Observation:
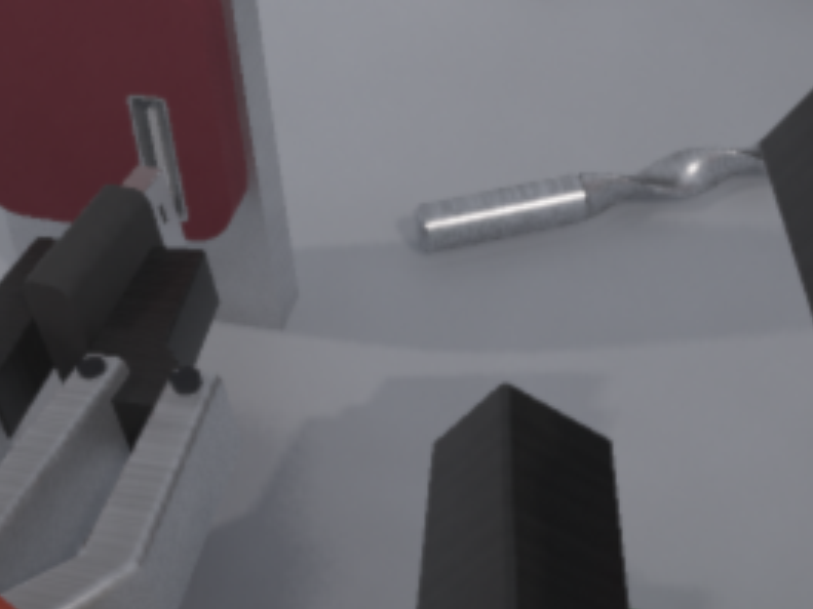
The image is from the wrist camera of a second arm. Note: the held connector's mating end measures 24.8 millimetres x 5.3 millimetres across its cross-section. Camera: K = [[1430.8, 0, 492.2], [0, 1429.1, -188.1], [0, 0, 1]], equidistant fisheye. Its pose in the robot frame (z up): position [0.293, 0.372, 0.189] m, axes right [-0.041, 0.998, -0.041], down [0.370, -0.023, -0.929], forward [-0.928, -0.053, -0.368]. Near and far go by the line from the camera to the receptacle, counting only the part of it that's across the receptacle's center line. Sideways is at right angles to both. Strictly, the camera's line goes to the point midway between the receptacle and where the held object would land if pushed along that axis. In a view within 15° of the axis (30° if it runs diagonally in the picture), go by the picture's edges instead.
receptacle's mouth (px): (158, 160)
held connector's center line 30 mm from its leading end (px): (80, 335)

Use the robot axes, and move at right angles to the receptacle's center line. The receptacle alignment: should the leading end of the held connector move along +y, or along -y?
-y

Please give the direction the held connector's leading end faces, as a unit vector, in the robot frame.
[-0.96, 0.28, 0.05]
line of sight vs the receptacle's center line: 43°

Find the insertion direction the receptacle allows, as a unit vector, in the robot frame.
[-0.99, 0.14, 0.00]
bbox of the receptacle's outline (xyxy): [130, 97, 184, 219]

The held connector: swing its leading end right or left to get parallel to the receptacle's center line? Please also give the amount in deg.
left, 5°

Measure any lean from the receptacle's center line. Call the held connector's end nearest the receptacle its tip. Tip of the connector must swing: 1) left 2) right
1

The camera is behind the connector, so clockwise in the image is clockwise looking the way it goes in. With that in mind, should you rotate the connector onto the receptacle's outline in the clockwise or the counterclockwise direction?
Rotate it in the clockwise direction.
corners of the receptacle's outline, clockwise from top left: (130, 97), (162, 101), (184, 219), (154, 215)

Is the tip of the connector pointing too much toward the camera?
Yes

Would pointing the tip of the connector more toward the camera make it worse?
Yes
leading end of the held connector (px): (168, 222)

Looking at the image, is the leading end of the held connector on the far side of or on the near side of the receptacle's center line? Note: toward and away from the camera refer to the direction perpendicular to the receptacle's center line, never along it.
far side

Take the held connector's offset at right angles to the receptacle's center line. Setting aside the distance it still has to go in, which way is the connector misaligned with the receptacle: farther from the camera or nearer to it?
Farther

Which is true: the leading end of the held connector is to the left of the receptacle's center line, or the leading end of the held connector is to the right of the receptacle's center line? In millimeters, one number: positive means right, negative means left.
7.4

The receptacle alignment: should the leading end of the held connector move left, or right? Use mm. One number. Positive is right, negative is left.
-7.4
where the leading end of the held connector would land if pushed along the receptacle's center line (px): (184, 196)
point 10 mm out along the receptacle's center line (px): (136, 192)
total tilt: 8°
